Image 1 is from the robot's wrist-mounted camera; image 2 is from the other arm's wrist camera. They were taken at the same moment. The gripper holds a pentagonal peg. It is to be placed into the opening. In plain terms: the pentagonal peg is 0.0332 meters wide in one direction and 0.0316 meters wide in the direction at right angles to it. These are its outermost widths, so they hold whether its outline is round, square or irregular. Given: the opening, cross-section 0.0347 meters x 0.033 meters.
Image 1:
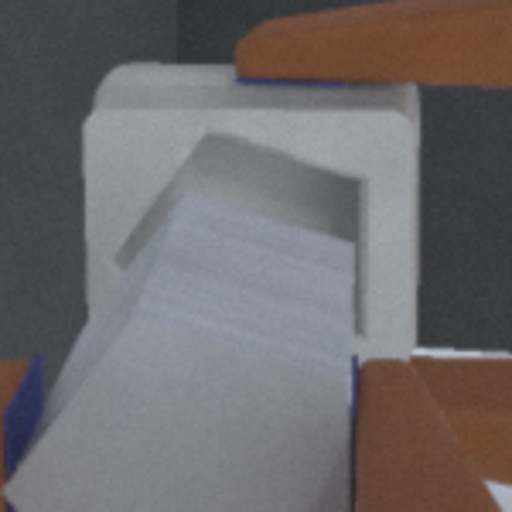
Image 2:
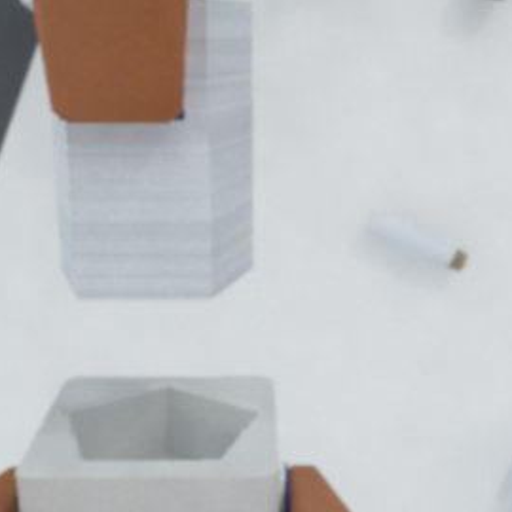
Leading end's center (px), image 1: (233, 327)
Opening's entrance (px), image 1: (249, 260)
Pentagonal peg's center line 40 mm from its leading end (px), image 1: (199, 473)
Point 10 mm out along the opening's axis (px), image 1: (243, 284)
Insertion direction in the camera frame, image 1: [-0.05, -0.18, 0.98]
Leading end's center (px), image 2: (154, 276)
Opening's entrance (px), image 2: (159, 420)
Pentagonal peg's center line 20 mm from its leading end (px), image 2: (149, 156)
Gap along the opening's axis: 26.2 mm
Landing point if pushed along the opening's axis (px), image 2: (159, 420)
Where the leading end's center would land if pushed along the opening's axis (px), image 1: (249, 260)
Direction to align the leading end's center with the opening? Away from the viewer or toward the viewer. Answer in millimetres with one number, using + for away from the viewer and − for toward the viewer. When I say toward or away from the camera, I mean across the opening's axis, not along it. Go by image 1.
0.0
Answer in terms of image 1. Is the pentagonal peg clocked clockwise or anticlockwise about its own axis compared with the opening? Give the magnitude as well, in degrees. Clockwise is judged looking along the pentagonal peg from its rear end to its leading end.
0°
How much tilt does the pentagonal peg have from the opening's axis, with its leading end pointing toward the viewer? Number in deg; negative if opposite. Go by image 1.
0
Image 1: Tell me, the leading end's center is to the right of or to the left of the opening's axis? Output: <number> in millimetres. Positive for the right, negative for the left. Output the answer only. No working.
0.0
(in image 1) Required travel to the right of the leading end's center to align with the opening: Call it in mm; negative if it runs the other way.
0.0
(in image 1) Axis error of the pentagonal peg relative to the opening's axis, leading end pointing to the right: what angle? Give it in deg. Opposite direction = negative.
0
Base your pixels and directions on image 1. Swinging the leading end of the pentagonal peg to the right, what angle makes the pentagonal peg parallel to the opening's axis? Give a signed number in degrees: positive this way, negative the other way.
0
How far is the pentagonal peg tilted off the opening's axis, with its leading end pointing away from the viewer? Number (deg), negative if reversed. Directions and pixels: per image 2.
0
